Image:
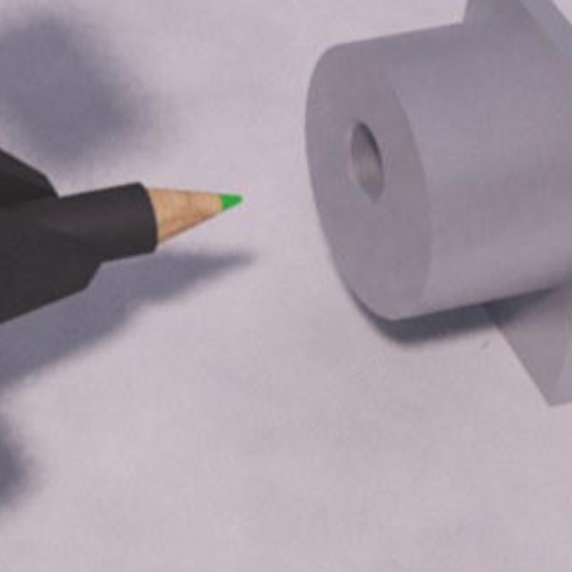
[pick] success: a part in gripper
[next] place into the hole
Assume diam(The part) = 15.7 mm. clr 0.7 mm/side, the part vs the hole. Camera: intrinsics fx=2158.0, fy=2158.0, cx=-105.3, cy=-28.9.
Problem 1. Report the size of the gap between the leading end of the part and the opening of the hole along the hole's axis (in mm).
29 mm
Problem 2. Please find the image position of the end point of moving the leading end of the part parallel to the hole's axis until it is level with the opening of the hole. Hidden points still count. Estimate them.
(364, 175)
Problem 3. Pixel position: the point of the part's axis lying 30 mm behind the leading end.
(110, 224)
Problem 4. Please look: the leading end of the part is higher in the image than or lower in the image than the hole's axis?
lower
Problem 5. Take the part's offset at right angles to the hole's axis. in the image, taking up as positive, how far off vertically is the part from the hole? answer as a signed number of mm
-3 mm
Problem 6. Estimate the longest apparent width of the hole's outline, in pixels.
78 px
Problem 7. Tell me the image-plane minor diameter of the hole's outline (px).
31 px
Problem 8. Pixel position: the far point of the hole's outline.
(348, 165)
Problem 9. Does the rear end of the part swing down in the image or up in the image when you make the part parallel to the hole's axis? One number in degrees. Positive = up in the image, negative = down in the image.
0
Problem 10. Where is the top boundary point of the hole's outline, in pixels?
(355, 124)
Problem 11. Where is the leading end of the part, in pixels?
(241, 198)
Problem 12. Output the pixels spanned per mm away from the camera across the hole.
1.9
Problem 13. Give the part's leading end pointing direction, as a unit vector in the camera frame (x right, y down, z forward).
[0.96, -0.16, 0.22]
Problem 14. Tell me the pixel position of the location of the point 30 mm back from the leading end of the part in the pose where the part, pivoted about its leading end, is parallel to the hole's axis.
(110, 224)
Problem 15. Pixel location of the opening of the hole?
(363, 162)
